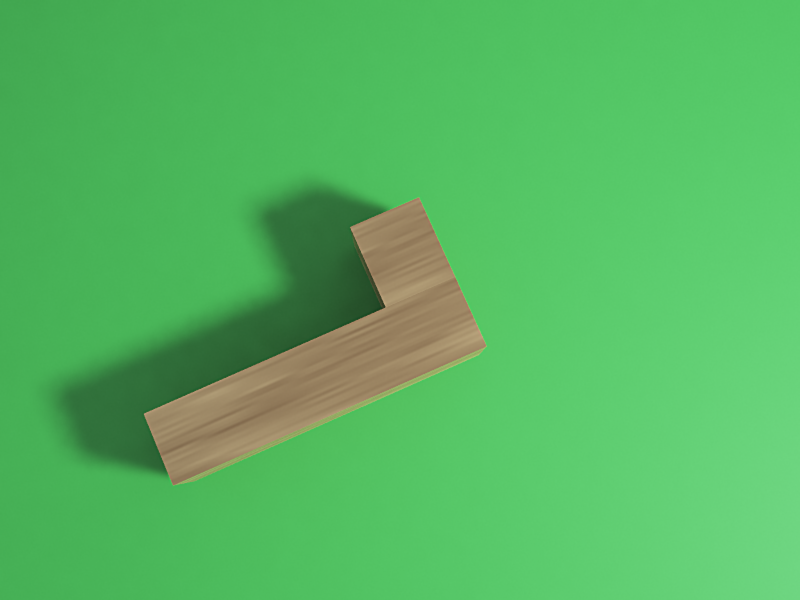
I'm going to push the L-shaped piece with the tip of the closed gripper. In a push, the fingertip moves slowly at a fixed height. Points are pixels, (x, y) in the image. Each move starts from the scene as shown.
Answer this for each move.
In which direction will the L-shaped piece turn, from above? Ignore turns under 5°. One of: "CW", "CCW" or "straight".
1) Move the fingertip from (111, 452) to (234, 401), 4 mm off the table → straight
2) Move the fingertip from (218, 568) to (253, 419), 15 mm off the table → CW
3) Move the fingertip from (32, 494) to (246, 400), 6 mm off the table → straight
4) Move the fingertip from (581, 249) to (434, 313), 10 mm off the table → straight
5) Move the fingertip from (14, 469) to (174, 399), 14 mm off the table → straight
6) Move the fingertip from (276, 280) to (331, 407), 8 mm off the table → CCW
